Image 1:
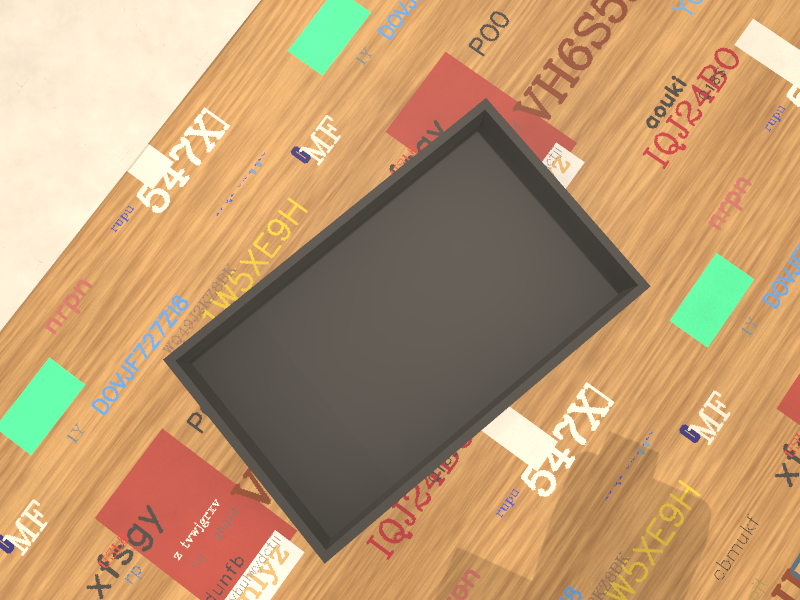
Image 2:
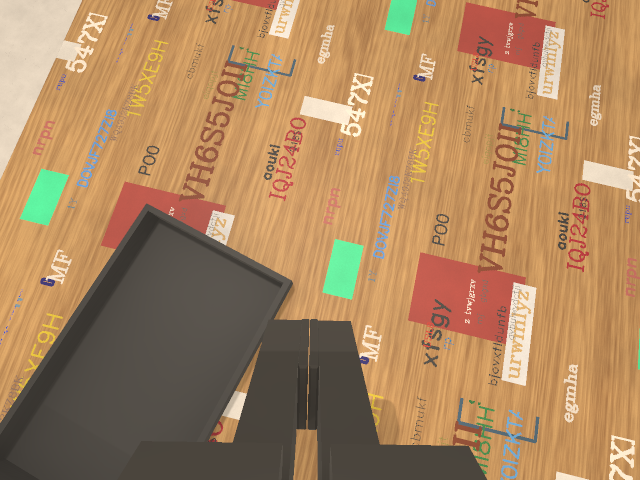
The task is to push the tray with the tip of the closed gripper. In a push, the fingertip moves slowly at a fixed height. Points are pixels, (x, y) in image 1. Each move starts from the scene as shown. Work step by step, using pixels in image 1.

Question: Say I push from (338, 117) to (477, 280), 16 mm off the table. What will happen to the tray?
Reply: Center of mass: (407, 324)
Looking along the push, its line passes 37 mm left of the center of mass.
Pushing on the left turns it clockwise.
Answer: It slides, and turns clockwise by about 30° (seen from above).

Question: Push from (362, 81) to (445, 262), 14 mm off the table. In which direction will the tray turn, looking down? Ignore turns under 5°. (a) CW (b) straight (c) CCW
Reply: Center of mass: (407, 324)
Looking along the push, its line passes 28 mm left of the center of mass.
Pushing on the left turns it clockwise.
Answer: a

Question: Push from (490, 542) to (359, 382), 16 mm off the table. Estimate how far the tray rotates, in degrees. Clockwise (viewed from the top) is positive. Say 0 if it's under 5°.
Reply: Center of mass: (407, 324)
Looking along the push, its line passes 34 mm left of the center of mass.
Pushing on the left turns it clockwise.
Answer: 24
